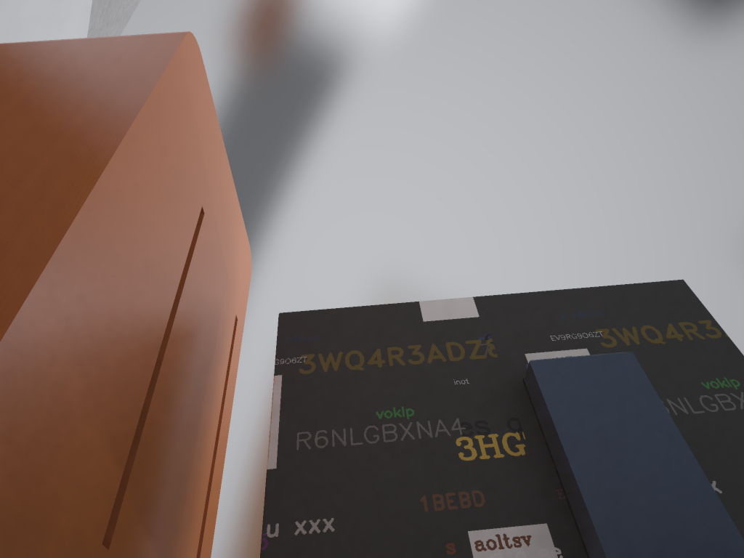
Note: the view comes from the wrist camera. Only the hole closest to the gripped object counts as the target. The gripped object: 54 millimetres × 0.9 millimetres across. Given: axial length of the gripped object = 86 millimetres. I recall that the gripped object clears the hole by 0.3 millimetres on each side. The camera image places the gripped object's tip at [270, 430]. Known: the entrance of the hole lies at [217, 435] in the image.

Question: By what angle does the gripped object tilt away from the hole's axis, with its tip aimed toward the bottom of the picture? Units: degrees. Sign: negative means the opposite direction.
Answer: 0
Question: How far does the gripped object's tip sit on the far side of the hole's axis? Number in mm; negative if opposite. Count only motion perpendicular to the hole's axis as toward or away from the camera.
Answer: 0.0
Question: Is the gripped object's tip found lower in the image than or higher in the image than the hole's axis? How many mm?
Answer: 0.0 mm
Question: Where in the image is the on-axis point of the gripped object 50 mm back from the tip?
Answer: [562, 403]
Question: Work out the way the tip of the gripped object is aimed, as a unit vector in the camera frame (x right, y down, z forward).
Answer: [-1.00, 0.08, -0.04]
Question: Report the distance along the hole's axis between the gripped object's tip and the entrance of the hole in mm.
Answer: 8.7 mm
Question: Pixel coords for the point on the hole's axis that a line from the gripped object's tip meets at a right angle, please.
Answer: [270, 430]
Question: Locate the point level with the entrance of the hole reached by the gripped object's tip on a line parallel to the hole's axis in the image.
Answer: [217, 435]
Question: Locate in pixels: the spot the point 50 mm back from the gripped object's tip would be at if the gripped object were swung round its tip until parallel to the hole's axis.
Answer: [562, 403]
